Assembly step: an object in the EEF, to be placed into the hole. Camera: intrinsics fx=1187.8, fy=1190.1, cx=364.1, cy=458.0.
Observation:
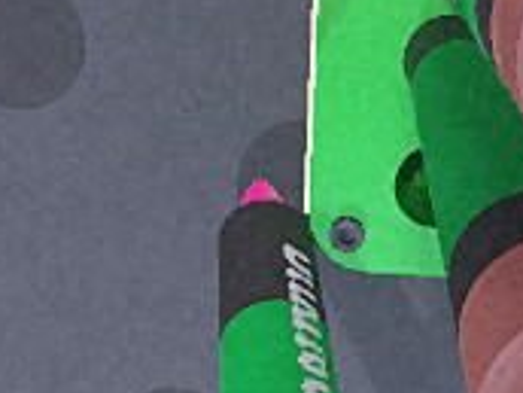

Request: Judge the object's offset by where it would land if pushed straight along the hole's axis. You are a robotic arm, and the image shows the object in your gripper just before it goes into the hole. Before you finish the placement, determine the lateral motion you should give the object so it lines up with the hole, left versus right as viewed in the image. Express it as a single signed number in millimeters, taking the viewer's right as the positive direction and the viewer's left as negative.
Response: +23 mm

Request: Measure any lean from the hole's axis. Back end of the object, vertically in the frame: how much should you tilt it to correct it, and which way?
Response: 9°, up

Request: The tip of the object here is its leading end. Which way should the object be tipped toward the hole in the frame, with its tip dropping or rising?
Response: dropping

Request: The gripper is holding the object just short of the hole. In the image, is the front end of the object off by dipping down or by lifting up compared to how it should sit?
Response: up

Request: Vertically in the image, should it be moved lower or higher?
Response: Lower

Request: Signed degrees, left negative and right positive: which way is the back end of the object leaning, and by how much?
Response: +6°
